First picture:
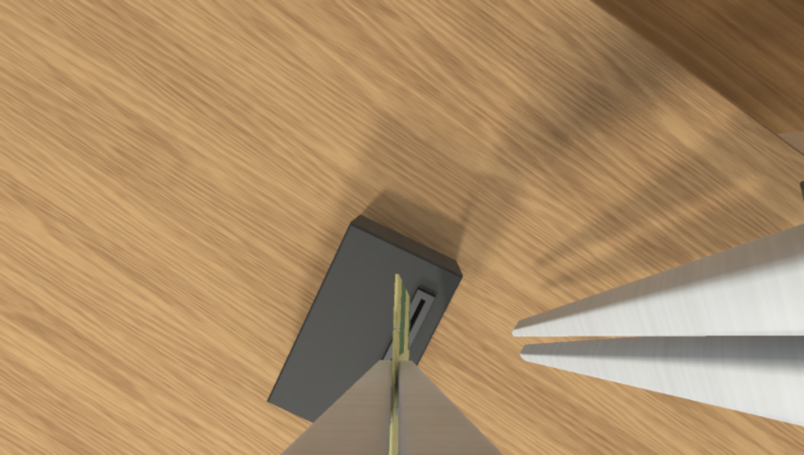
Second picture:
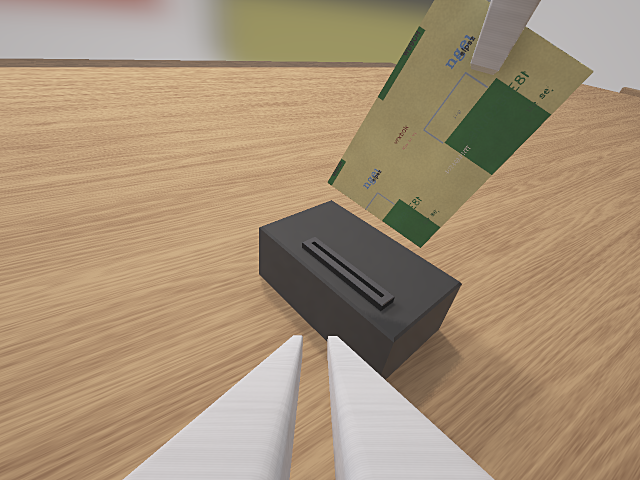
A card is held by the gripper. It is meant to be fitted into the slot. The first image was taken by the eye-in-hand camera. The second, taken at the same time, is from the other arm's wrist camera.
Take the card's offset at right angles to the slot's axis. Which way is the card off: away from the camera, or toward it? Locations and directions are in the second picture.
toward
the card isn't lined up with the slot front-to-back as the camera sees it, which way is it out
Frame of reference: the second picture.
forward, toward the camera
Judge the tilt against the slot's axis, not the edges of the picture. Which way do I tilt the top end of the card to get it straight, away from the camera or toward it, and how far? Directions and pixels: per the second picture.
Away from the camera, 2 degrees
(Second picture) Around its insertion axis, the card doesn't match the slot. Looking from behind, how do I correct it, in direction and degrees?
Clockwise by 25°
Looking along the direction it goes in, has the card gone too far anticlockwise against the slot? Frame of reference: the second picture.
Yes
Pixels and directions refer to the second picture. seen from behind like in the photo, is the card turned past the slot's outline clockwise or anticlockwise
anticlockwise
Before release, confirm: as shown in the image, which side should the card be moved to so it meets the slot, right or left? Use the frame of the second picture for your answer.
Left
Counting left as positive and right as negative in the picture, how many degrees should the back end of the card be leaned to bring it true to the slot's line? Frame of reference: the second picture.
20°
